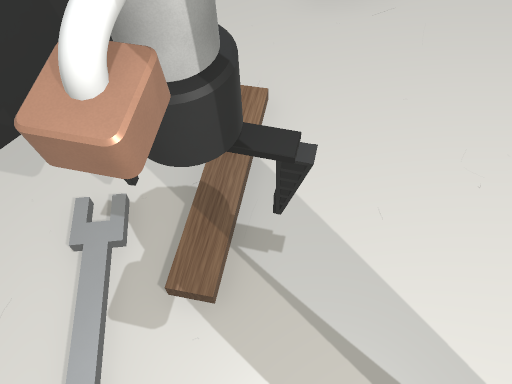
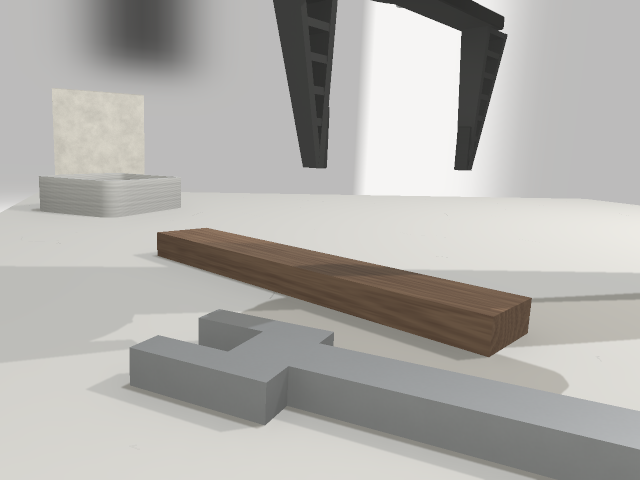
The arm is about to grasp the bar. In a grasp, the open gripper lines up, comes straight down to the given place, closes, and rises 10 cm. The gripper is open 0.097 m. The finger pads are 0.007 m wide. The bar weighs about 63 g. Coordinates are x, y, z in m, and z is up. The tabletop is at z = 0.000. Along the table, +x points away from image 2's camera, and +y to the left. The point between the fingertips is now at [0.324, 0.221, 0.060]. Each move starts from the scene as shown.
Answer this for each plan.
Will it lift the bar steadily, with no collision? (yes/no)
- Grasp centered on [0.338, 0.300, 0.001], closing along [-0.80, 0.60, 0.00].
no
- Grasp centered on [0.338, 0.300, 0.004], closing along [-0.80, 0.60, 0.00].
no
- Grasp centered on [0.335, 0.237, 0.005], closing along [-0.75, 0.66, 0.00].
yes
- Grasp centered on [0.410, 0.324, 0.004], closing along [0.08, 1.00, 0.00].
no
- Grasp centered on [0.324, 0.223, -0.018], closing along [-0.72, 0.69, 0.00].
no
